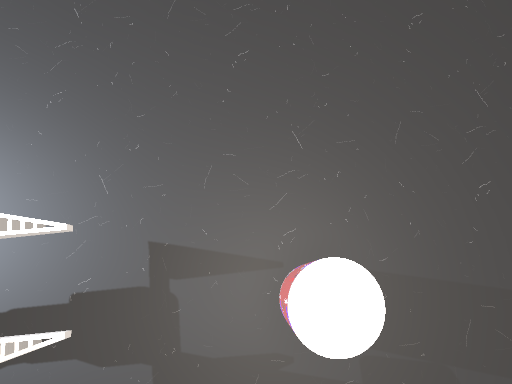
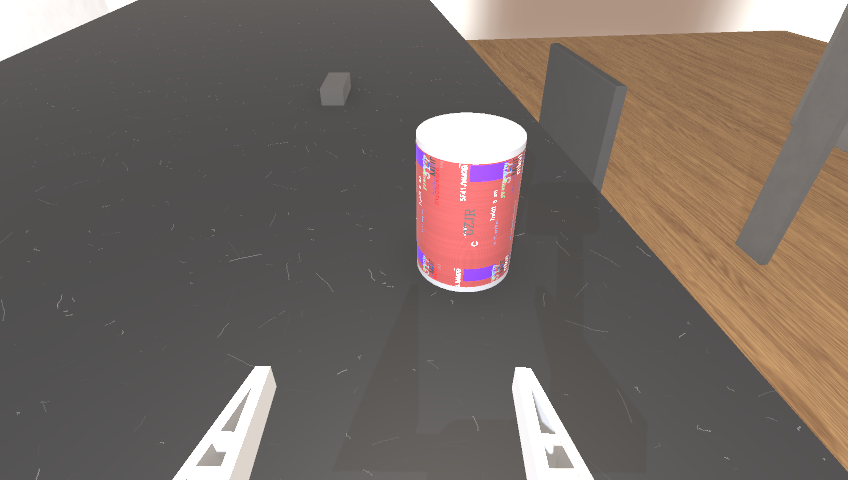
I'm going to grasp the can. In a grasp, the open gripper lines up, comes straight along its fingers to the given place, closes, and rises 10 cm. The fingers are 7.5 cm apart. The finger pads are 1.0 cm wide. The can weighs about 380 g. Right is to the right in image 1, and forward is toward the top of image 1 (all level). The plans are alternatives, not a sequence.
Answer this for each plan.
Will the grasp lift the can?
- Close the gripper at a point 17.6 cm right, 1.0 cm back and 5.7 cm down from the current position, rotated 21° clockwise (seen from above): No.
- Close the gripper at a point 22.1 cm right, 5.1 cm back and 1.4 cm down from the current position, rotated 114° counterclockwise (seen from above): No.
